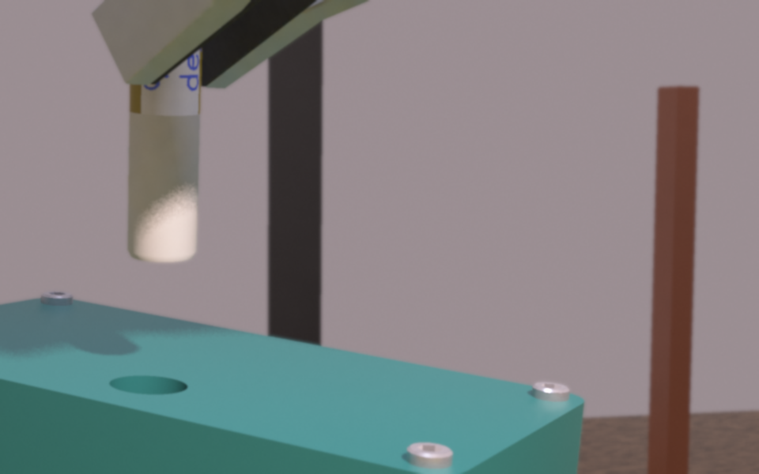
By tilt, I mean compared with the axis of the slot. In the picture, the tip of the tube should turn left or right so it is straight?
left
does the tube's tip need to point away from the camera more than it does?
no
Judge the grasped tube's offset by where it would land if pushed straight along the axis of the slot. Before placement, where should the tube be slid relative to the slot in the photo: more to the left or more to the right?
It should be slid more to the left.
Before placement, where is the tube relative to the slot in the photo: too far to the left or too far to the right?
It's too far to the right.
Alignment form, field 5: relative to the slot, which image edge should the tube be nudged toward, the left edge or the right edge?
Left edge
